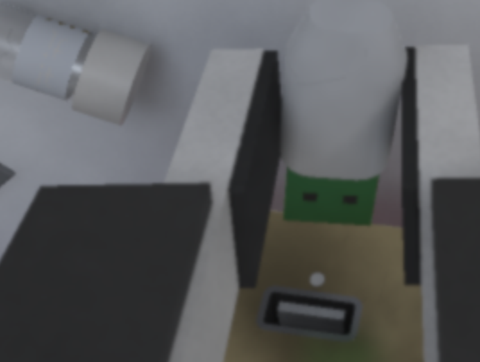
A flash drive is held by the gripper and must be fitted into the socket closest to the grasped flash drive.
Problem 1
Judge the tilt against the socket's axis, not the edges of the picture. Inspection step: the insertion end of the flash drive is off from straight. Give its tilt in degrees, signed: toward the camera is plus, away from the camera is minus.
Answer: 1.6°
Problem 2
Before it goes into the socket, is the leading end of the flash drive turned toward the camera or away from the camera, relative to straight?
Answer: toward
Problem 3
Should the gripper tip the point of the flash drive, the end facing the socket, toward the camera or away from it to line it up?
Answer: Away from it
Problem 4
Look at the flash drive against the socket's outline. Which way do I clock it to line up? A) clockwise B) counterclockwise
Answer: A
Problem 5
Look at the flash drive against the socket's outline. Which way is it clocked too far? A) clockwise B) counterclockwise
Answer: B
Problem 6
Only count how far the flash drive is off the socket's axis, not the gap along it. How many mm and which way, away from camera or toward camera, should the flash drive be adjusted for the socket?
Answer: 5.2 mm toward the camera.
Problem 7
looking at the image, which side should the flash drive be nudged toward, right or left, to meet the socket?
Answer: left
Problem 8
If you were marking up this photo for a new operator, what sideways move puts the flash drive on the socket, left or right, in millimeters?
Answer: Left, 3.8 mm
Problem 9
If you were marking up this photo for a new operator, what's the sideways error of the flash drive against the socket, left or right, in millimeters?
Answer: Right, 3.8 mm
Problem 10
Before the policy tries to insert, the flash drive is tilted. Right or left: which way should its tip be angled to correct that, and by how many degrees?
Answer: Right, 7.0 degrees
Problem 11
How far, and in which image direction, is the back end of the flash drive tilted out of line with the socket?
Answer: 7.0° to the right
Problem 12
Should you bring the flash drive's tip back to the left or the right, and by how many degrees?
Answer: The right, 7.0°
